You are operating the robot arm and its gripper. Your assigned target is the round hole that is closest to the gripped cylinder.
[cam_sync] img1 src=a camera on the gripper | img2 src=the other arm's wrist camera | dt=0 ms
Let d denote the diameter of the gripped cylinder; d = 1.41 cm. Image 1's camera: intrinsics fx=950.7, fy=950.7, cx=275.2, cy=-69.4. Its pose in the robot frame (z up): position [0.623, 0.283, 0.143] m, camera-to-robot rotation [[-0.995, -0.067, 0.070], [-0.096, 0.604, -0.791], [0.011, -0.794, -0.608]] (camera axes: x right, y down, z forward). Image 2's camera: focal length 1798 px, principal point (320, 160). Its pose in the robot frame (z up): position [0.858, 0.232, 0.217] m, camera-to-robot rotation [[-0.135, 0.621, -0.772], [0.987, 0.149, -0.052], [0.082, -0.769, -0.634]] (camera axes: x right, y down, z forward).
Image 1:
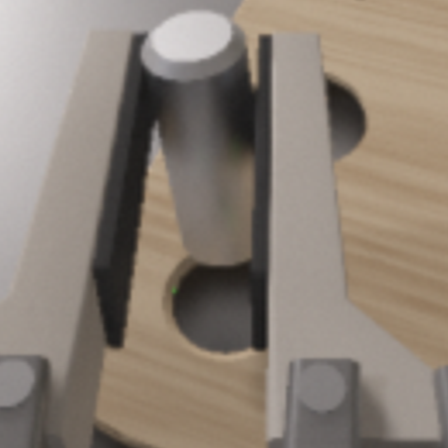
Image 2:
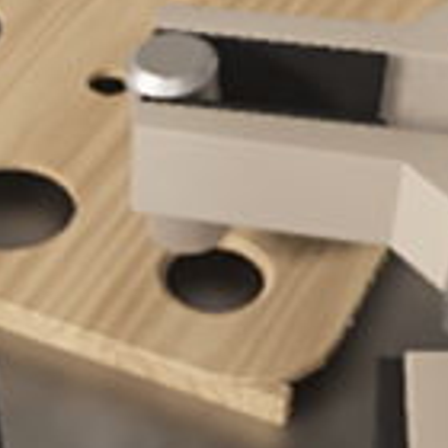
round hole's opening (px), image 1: (226, 298)
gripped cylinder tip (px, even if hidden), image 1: (227, 235)
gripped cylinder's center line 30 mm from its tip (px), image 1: (201, 86)
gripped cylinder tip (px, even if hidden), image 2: (190, 228)
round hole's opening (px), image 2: (215, 273)
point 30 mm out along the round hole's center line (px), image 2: (224, 135)
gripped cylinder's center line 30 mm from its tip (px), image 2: (175, 97)
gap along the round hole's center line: 9.5 mm
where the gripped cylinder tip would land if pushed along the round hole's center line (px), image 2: (188, 270)
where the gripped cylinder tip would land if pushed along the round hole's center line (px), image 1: (228, 271)
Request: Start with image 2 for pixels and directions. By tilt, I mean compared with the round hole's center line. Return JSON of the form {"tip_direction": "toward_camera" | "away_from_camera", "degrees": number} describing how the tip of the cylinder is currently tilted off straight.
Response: {"tip_direction": "away_from_camera", "degrees": 6}
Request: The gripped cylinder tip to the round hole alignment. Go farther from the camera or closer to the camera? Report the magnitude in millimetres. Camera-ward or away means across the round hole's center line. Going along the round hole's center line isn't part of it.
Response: closer, 0.4 mm
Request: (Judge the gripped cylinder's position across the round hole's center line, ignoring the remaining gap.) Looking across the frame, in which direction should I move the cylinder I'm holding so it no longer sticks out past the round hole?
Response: To the right.
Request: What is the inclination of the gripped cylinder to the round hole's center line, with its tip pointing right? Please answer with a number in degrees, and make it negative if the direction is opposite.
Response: +6
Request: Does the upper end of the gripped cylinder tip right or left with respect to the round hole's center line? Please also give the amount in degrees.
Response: left, 6 degrees
